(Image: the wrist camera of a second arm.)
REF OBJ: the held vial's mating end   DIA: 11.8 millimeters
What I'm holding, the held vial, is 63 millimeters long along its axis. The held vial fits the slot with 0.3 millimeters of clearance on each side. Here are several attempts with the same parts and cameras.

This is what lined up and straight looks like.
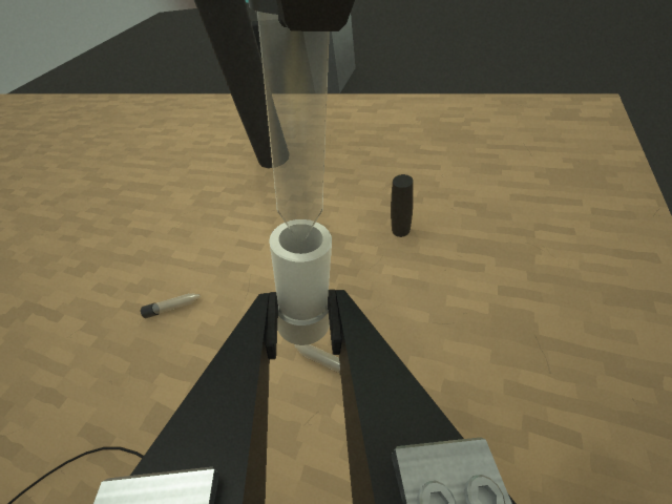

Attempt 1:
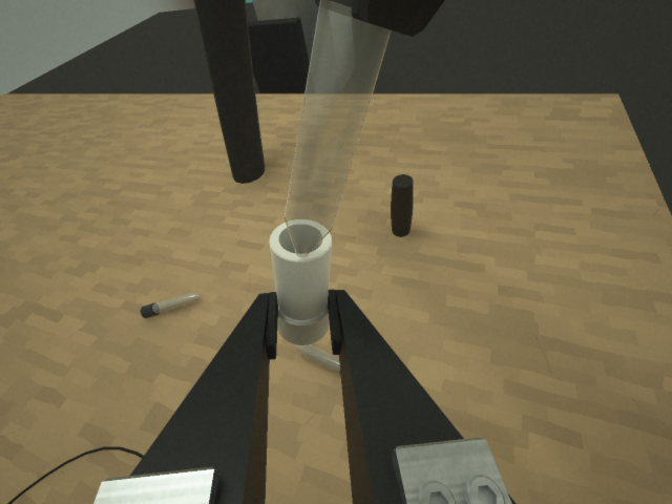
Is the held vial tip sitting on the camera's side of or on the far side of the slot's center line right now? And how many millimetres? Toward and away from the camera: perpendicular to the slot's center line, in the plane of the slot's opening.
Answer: camera's side, 8.3 mm
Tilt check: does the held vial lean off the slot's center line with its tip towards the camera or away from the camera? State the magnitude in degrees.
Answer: towards, 5°

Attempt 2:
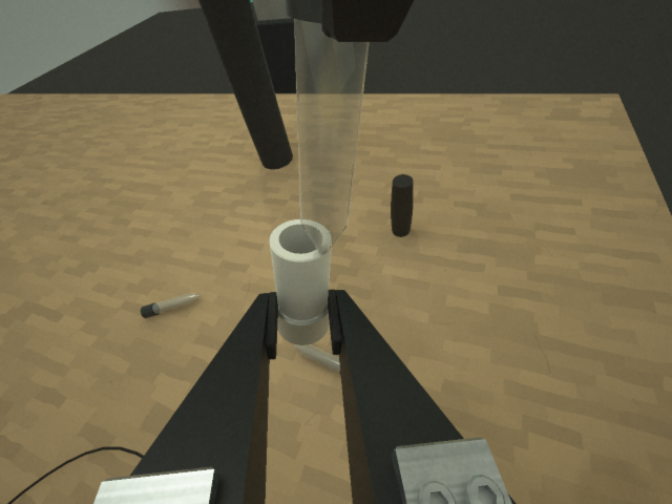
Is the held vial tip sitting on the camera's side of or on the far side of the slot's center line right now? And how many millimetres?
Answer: camera's side, 5.1 mm
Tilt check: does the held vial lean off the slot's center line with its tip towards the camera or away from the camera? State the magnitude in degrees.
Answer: 0°

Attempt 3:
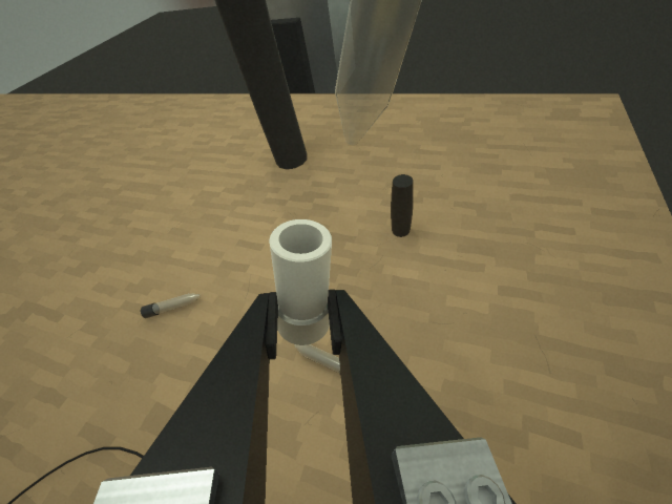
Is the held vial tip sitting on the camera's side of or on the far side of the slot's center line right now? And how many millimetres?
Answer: far side, 7.0 mm
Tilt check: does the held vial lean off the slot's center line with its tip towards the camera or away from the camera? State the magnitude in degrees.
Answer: away, 6°

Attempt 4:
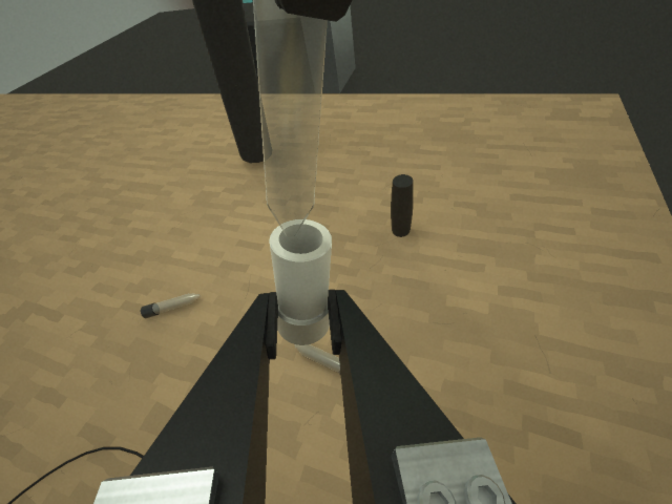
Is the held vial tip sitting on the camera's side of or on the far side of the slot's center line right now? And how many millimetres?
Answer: camera's side, 0.5 mm
